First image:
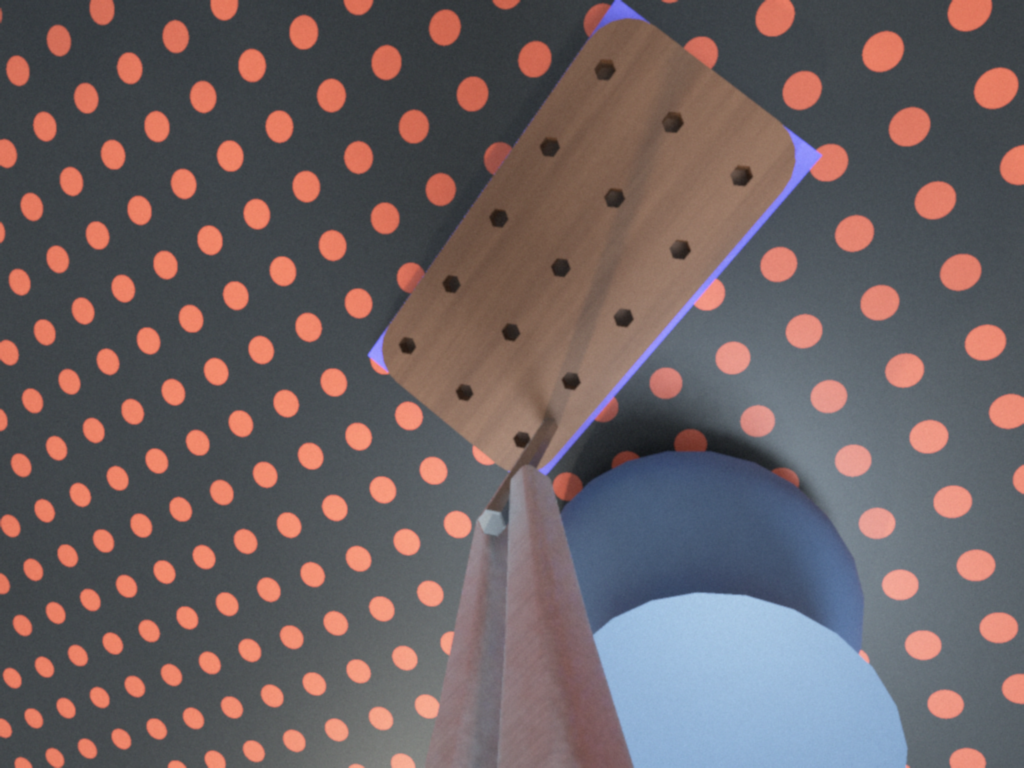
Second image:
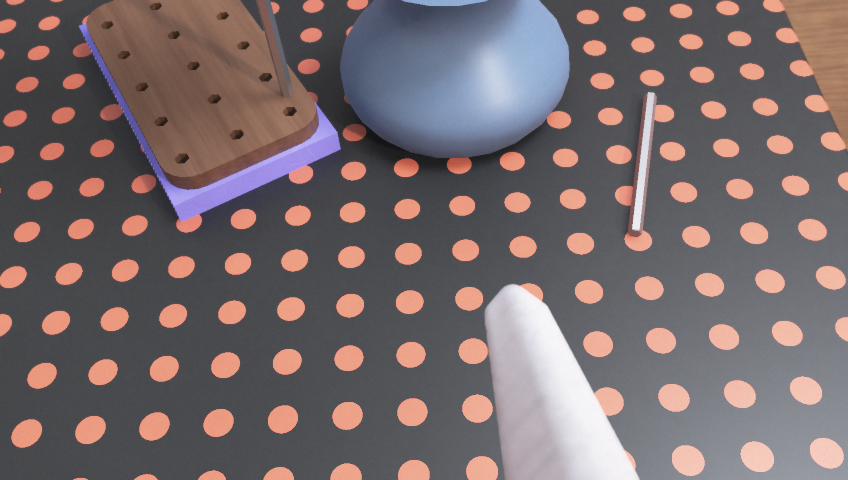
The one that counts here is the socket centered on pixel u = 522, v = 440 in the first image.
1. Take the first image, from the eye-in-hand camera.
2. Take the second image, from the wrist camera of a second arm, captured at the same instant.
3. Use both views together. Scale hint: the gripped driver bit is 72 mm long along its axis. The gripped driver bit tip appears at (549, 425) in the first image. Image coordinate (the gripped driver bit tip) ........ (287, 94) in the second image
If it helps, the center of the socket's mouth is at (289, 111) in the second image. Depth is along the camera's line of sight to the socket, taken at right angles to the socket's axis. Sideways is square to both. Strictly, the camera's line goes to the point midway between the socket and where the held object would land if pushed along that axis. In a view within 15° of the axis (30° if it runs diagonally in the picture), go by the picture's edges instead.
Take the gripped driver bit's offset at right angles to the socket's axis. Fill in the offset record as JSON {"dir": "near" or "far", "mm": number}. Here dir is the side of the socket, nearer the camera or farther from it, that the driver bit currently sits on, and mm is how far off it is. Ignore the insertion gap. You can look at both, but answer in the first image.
{"dir": "near", "mm": 8.5}
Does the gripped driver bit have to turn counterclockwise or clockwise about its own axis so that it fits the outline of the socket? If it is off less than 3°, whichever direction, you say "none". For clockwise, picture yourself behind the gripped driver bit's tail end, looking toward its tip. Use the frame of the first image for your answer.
none
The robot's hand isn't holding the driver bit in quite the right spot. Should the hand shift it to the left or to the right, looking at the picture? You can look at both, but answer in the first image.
It should shift it to the left.
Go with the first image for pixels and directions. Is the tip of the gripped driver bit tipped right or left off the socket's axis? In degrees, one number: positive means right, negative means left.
1
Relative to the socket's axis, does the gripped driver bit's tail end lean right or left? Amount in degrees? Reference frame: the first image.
left, 1°
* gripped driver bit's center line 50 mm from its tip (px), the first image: (516, 481)
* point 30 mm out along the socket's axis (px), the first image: (500, 472)
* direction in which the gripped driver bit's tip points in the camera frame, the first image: [0.20, -0.16, 0.96]
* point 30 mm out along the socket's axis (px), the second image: (274, 52)
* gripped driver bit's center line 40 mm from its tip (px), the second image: (266, 13)
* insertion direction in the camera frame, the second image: [0.05, 0.60, 0.80]
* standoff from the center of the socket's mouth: 0.2 mm
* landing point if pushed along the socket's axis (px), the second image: (287, 94)
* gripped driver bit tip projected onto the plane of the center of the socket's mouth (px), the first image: (549, 425)
